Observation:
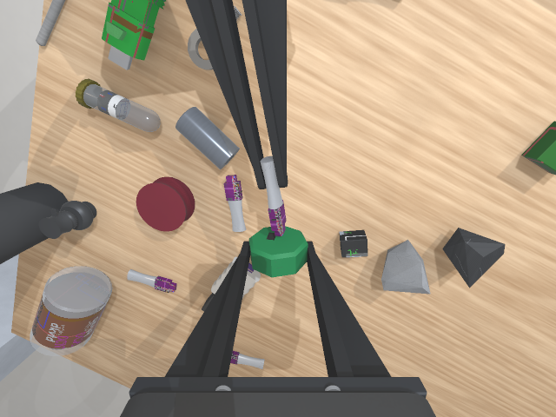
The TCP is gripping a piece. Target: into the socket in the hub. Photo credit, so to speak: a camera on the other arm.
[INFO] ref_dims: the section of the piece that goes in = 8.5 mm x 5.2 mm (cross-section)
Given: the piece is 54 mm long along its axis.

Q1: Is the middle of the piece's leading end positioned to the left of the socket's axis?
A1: No

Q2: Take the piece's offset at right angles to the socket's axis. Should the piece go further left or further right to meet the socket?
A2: left

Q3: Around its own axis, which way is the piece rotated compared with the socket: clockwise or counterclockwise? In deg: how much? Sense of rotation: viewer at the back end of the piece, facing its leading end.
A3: Unclear from this view: probably between 35 degrees clockwise and 2 degrees counterclockwise. A closer look or another angle would help.

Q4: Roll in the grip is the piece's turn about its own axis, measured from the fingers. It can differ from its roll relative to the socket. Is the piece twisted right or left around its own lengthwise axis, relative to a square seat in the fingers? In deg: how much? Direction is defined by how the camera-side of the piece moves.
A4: Hard to tell from this view: somewhere between 32 degrees left and 4 degrees right. A closer look or another angle would help.

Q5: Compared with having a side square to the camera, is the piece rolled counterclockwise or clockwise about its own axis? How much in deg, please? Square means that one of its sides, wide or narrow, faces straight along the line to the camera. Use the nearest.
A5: Hard to tell from this view: probably between 28 degrees clockwise and 8 degrees counterclockwise. I'd look again from closer, or from another side.
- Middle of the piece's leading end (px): [280, 232]
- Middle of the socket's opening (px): [271, 236]
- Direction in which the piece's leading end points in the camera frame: [0.15, 0.88, 0.45]
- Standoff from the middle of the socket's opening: 2.2 mm
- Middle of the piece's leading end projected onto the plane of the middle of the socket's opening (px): [280, 235]
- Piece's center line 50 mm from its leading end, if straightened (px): [278, 164]
